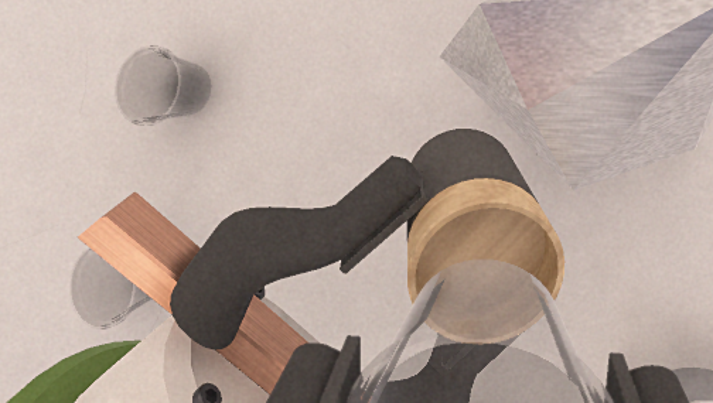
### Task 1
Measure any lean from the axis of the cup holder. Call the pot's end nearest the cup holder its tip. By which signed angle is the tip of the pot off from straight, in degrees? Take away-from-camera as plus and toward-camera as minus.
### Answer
+3°
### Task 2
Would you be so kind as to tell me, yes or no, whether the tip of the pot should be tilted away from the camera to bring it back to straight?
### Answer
No
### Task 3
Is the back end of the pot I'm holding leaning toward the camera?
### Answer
Yes.
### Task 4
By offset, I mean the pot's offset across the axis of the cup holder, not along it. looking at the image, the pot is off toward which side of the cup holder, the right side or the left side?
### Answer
the left side
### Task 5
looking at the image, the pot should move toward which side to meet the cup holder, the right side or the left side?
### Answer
the right side
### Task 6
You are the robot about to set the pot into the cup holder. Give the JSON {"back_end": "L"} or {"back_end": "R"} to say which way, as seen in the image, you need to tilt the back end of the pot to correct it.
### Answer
{"back_end": "R"}
